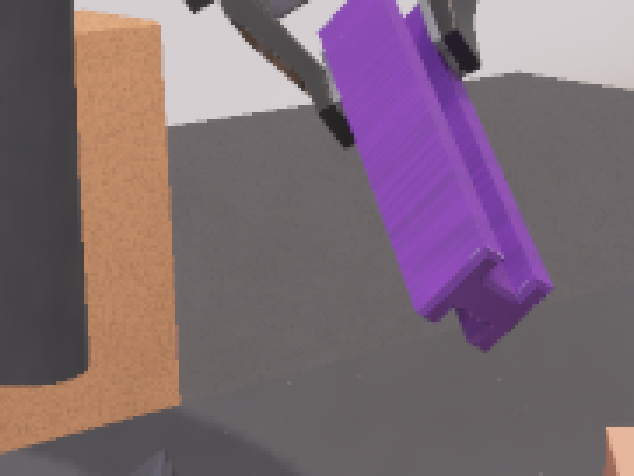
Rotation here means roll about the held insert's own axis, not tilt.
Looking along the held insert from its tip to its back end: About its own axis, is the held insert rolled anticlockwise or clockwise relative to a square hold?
anticlockwise

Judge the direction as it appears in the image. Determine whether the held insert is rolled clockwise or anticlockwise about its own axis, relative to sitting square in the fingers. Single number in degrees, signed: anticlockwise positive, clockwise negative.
17

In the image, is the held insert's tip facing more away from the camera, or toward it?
toward

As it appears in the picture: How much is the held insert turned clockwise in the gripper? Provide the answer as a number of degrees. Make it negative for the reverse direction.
-17

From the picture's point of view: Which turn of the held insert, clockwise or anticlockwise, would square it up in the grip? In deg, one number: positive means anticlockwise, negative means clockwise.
-17
